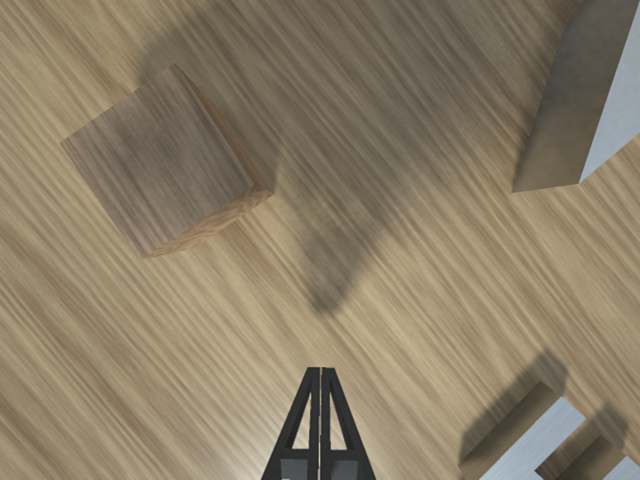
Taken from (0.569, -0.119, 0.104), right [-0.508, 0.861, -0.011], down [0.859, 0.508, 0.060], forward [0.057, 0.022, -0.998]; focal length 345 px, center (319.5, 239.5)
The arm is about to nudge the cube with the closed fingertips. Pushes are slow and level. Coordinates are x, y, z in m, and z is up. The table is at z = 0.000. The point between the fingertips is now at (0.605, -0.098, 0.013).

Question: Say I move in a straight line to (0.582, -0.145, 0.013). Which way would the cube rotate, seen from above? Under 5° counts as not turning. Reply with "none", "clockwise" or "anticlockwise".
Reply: none
